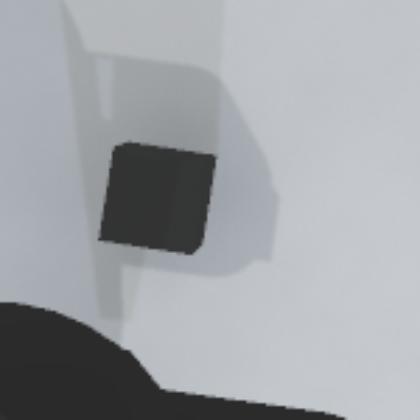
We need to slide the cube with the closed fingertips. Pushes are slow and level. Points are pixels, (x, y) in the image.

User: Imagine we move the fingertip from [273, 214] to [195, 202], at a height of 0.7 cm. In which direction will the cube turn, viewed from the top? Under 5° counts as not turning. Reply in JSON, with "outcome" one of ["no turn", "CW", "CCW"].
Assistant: {"outcome": "no turn"}
